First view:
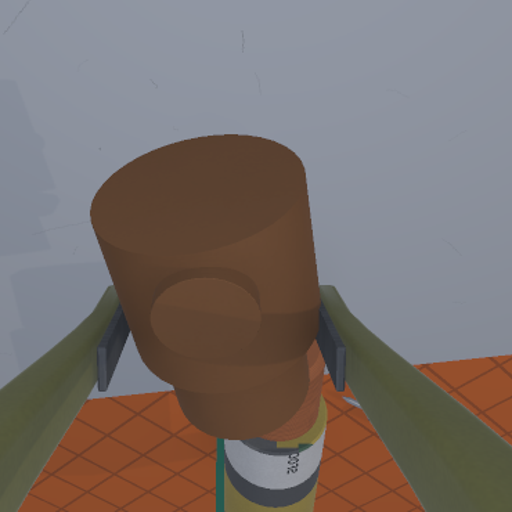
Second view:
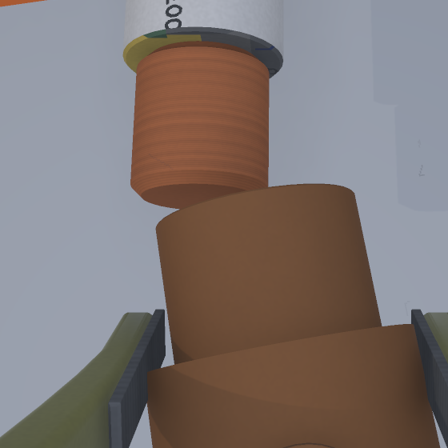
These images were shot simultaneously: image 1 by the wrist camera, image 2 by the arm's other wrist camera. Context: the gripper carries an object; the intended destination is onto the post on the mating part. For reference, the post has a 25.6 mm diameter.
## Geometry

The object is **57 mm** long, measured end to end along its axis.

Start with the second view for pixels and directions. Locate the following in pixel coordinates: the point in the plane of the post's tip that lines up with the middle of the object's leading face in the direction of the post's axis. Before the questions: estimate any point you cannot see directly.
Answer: (256, 174)
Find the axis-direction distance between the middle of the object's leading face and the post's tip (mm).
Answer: 6
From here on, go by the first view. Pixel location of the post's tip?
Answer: (280, 344)
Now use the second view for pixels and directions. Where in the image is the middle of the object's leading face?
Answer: (255, 212)
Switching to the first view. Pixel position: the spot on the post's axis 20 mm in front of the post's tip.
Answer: (284, 290)
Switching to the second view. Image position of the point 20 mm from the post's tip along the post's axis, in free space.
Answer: (196, 306)
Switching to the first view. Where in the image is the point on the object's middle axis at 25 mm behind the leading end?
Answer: (225, 305)
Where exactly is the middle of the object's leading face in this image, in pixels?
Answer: (242, 380)
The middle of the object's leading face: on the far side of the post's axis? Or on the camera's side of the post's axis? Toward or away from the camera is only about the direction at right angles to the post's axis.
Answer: camera's side
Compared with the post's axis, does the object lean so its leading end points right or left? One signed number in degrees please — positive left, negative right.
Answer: -10
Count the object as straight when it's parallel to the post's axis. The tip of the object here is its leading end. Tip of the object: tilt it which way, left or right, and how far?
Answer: 10° to the left
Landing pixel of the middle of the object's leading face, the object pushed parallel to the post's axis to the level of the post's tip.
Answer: (242, 397)
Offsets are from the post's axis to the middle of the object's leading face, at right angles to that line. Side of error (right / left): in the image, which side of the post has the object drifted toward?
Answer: Left
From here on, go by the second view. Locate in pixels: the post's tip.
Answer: (199, 197)
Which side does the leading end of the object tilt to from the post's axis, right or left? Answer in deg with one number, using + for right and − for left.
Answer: -10
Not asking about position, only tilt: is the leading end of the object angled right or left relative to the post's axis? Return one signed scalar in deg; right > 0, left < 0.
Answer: -10
